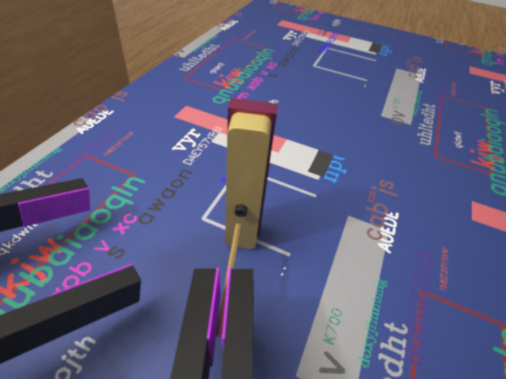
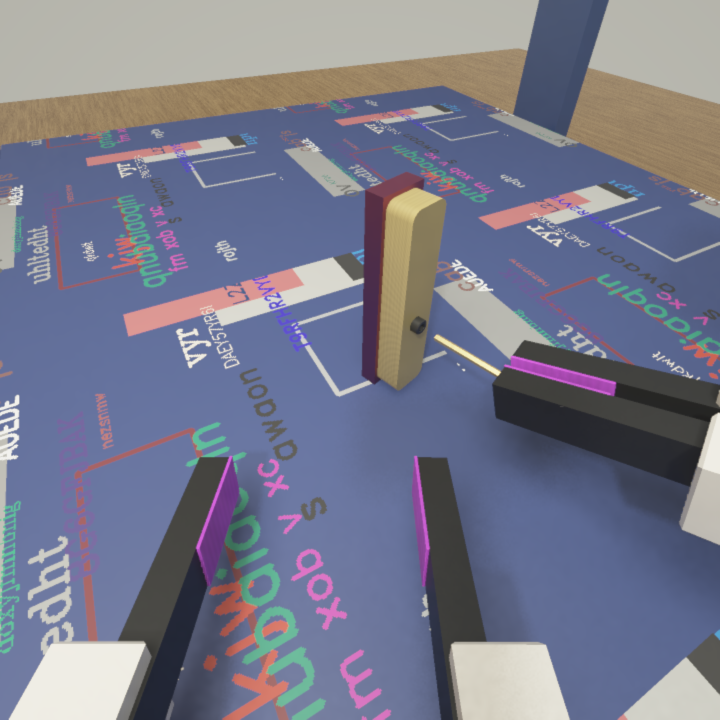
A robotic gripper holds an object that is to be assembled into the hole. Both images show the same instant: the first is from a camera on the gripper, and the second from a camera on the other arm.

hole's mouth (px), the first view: (240, 213)
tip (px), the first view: (238, 225)
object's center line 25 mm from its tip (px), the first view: (231, 266)
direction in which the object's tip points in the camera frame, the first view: [0.11, -0.71, 0.70]
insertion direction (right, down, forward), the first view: [0.11, -0.71, 0.70]
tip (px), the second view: (435, 337)
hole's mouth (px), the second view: (422, 327)
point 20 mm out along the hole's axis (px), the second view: (461, 350)
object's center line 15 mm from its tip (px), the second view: (465, 354)
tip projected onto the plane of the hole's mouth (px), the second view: (421, 328)
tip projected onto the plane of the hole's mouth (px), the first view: (240, 214)

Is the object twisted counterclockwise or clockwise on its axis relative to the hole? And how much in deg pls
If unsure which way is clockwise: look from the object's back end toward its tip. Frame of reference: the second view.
Can't tell exactly from this view: somewhere between 19° clockwise and 29° counterclockwise. I'd look again from closer, or from another side.

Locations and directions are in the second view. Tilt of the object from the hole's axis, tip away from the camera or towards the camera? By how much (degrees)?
0°
